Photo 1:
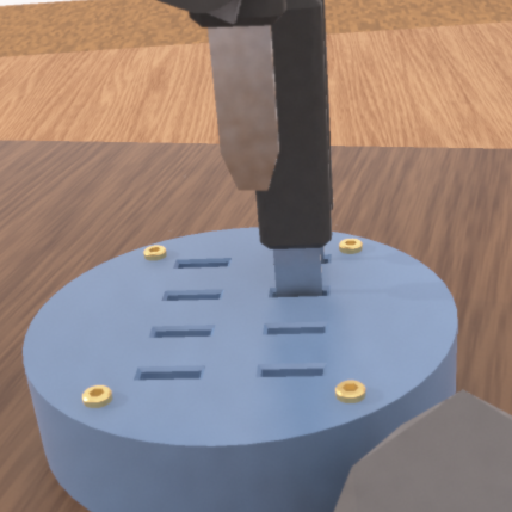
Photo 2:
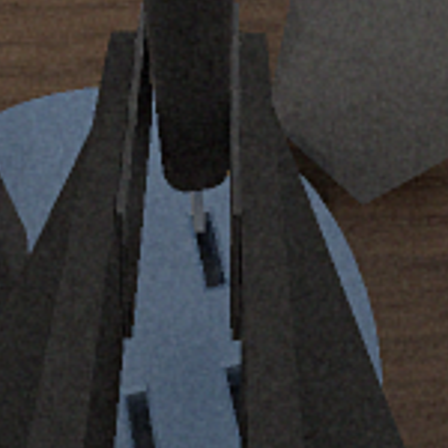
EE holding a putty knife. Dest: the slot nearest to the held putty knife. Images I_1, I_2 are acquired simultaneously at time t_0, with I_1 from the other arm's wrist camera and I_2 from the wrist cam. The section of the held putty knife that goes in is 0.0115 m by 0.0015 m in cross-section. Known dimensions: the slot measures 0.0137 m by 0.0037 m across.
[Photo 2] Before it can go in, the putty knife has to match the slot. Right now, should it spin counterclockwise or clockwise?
counterclockwise

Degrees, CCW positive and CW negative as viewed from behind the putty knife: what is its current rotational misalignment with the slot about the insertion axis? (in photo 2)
-5.3°

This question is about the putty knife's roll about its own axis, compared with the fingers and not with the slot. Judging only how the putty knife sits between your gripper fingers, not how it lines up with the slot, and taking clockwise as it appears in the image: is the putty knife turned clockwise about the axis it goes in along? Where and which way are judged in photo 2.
No

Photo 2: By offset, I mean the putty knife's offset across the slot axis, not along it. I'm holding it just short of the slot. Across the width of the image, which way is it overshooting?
To the left.

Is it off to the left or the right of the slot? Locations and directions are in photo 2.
left

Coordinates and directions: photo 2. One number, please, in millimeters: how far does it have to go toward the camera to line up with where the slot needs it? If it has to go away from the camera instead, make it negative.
-5.9 mm

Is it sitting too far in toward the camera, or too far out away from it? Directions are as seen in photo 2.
Too far in toward the camera

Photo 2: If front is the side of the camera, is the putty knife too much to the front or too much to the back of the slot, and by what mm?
Too much to the front, 5.9 mm.
